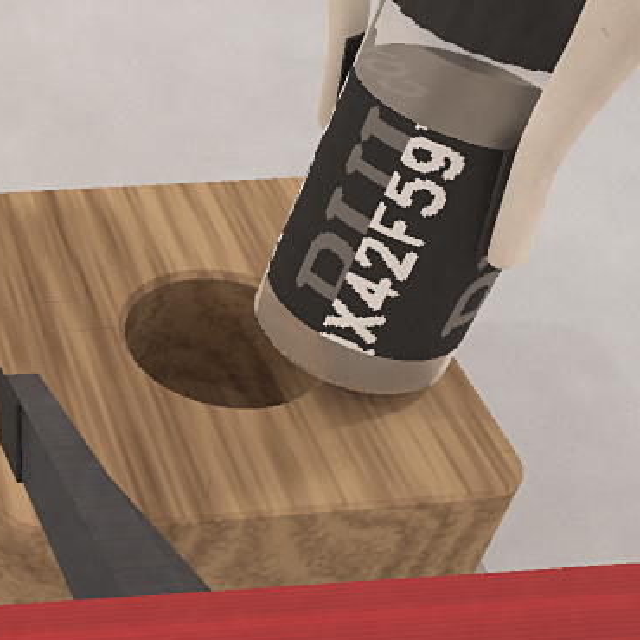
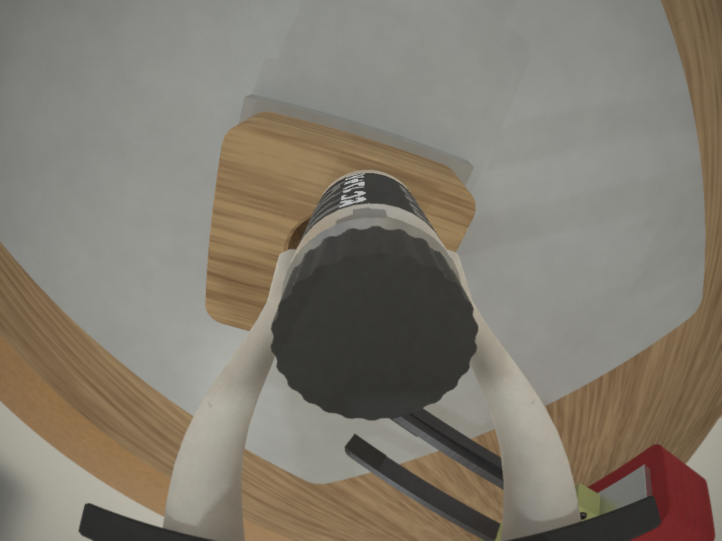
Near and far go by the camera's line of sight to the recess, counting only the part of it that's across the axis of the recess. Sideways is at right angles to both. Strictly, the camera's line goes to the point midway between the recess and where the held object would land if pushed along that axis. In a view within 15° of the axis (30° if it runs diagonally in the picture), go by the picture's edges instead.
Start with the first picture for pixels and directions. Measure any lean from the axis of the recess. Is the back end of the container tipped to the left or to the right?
right
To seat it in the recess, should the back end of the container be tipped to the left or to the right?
left
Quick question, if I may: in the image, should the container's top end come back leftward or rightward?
It should come back 6.1° leftward.
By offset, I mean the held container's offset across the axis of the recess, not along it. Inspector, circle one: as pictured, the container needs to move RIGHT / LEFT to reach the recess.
Left
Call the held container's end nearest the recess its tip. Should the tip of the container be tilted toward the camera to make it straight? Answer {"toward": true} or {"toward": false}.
{"toward": false}
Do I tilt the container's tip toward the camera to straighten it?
No.
